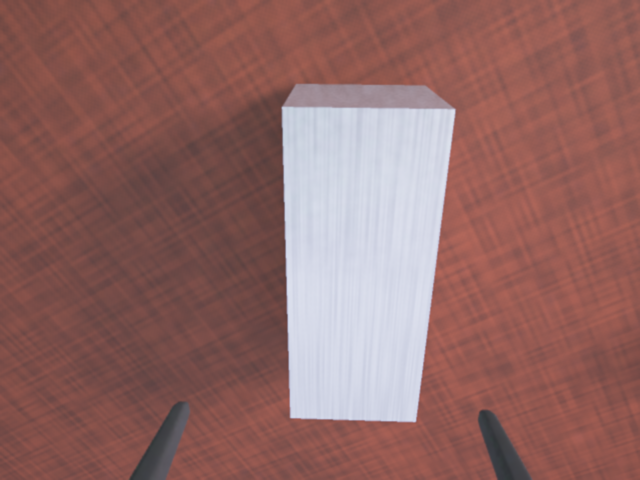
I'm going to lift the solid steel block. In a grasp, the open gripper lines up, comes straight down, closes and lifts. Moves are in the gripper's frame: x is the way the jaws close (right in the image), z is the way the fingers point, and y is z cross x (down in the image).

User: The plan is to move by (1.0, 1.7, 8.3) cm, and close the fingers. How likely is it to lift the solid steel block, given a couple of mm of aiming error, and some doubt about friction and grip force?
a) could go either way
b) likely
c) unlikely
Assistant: a
